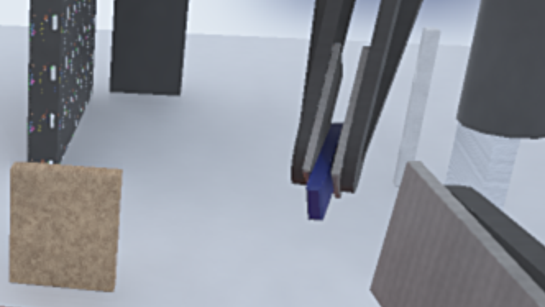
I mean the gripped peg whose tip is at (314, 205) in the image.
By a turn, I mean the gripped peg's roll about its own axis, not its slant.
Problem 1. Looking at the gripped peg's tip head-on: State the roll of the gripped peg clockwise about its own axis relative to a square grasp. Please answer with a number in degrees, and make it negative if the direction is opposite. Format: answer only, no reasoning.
-9
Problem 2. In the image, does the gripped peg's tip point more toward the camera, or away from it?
toward
